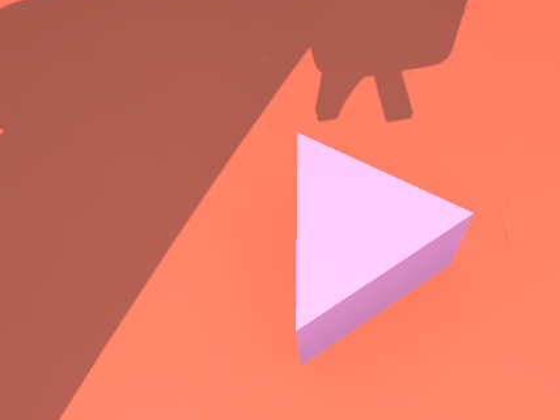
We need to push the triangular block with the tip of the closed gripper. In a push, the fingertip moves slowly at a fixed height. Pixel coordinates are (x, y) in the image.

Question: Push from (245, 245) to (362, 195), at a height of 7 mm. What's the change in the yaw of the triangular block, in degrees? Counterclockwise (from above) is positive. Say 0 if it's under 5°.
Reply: -44
